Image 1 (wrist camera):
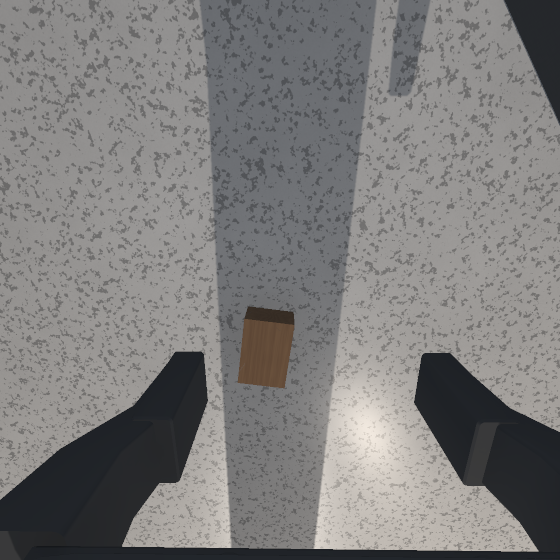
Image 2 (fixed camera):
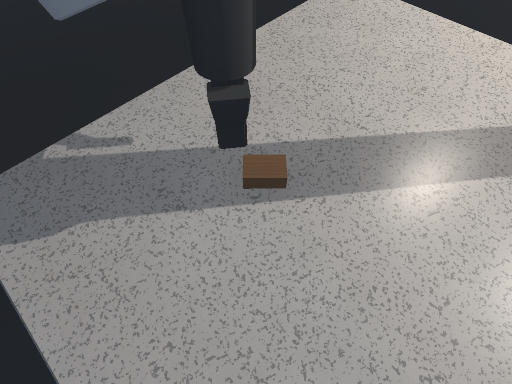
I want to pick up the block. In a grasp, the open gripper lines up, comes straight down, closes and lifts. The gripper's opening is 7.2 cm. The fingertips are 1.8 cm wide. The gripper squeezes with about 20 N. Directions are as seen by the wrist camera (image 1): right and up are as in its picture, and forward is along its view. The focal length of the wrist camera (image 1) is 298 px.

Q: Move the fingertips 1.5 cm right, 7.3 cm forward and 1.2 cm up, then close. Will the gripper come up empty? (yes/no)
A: yes

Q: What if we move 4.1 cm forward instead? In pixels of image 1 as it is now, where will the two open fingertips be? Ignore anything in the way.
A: [227, 349] and [377, 350]

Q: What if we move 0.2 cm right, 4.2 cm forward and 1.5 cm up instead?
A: [232, 317] and [381, 318]

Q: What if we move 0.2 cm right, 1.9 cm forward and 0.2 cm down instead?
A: [222, 366] and [399, 367]

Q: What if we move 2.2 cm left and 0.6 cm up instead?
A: [142, 360] and [352, 361]
